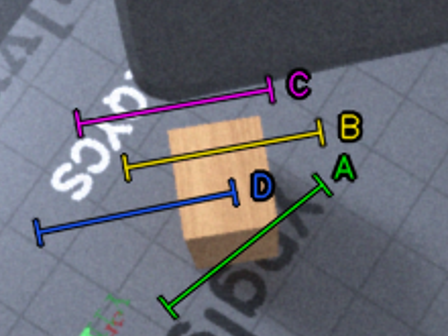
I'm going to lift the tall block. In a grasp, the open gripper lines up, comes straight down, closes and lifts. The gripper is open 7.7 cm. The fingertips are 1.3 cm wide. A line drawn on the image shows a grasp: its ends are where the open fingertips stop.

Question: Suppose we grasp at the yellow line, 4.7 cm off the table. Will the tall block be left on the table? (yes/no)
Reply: no
